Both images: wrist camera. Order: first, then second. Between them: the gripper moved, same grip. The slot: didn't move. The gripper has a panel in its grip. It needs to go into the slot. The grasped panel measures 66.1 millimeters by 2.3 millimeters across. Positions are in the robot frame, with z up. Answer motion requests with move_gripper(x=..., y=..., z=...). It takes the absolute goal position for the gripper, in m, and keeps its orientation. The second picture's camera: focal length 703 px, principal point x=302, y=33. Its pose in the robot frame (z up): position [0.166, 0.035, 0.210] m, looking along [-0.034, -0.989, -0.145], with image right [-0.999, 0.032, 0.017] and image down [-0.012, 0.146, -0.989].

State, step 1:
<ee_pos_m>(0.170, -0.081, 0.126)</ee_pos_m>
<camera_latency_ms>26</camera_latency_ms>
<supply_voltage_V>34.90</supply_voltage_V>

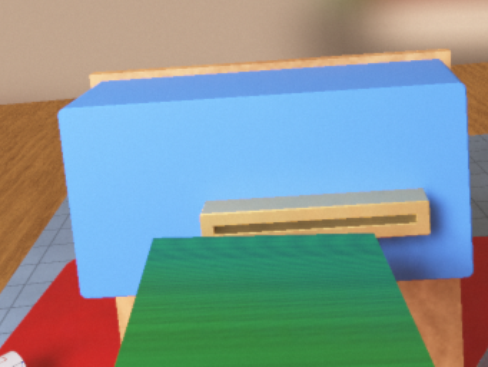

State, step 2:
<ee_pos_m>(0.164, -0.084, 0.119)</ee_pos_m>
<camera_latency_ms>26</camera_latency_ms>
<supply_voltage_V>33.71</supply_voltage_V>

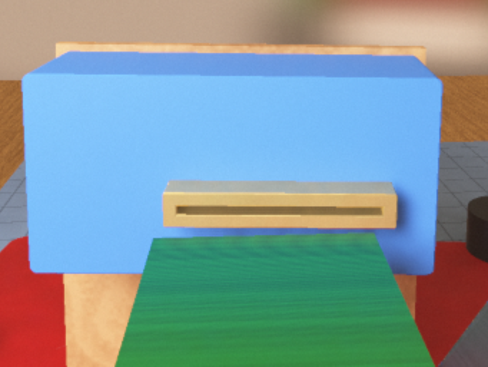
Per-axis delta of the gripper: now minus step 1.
(-0.006, -0.003, -0.007)
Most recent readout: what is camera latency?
26 ms
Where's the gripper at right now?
(0.164, -0.084, 0.119)
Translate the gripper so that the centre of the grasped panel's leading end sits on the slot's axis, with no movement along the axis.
move_gripper(x=0.160, y=-0.084, z=0.121)
